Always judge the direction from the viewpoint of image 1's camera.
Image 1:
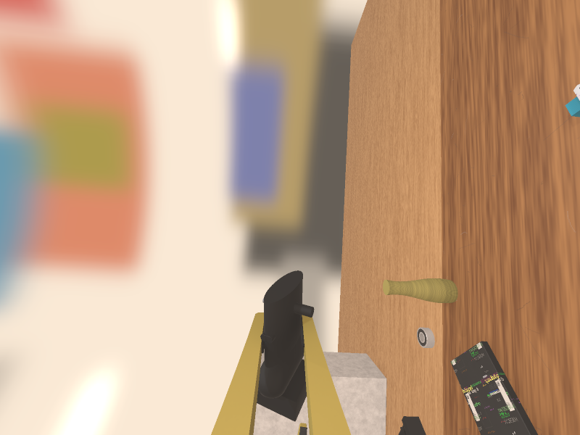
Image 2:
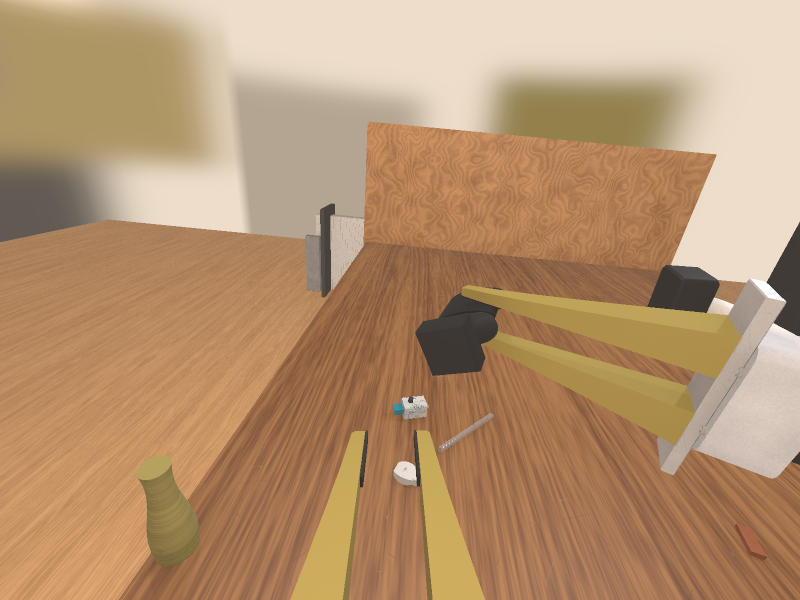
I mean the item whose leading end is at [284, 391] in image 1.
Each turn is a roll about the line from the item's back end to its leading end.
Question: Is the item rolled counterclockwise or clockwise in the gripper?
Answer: clockwise
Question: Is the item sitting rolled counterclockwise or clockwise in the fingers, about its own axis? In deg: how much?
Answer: clockwise, 27°
